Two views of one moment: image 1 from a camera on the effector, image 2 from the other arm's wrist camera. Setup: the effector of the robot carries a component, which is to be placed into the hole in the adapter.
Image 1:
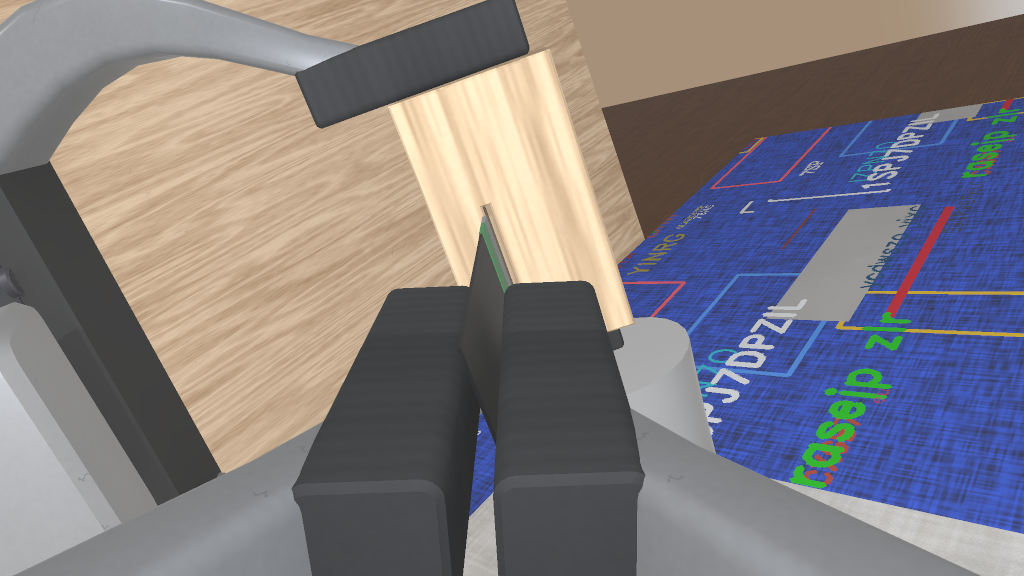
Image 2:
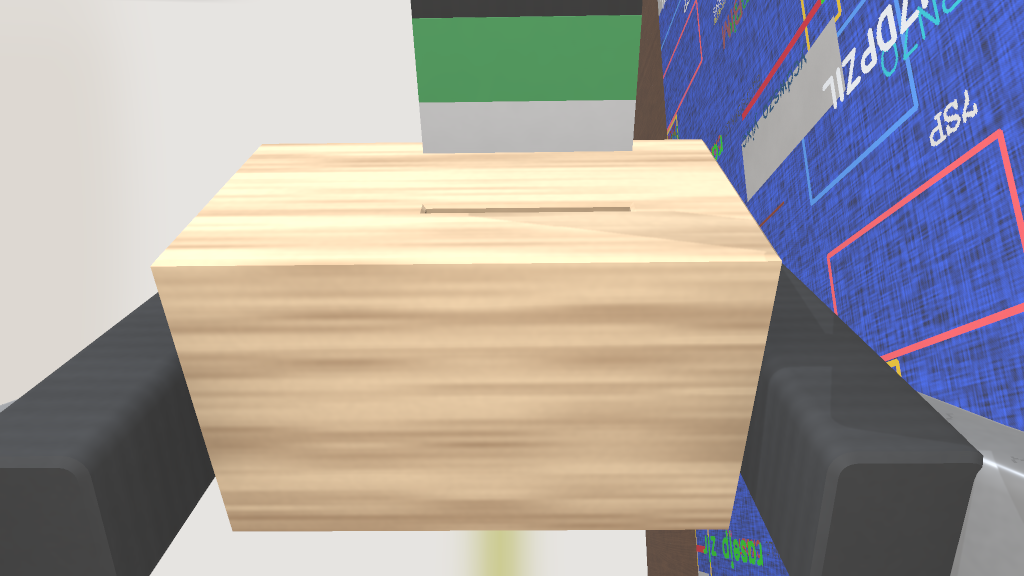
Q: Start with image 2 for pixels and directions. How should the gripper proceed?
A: It's lined up and straight, so guide it straight in.
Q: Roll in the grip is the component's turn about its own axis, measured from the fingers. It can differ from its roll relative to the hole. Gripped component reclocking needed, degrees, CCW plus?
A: -16°
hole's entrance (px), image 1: [504, 255]
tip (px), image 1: [502, 265]
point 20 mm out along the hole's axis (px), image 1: [501, 300]
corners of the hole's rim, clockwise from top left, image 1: [482, 207], [489, 204], [524, 301], [517, 304]
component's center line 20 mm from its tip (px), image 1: [498, 314]
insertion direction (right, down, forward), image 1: [0.00, -0.32, 0.95]
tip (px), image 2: [527, 150]
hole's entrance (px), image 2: [527, 207]
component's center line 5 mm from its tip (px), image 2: [527, 86]
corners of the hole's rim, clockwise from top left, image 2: [425, 205], [630, 203], [632, 209], [424, 211]
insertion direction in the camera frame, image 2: [0.01, 0.86, 0.50]
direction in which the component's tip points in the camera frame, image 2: [0.02, 0.86, 0.51]
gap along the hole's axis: 4.9 mm
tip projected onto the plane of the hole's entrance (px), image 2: [527, 208]
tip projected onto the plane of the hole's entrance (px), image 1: [503, 256]
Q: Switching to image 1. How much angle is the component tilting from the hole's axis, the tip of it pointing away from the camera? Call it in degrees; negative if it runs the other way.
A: 0
